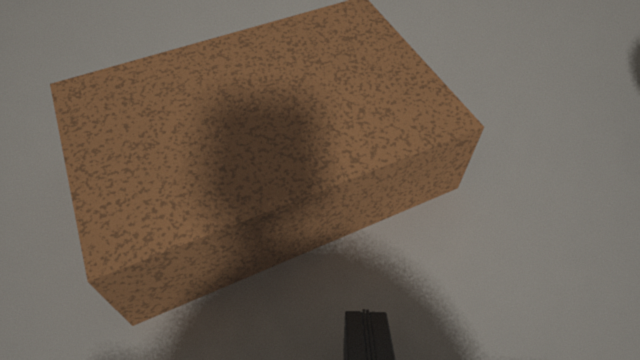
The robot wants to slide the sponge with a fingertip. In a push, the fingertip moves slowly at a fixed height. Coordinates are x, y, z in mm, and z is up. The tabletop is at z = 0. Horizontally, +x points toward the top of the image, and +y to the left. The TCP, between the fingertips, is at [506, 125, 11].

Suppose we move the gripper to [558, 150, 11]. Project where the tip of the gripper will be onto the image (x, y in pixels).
[275, 164]

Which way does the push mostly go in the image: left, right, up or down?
up

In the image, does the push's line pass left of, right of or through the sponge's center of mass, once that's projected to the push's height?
Through it

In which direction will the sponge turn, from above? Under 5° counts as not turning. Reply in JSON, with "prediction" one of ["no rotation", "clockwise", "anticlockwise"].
{"prediction": "no rotation"}
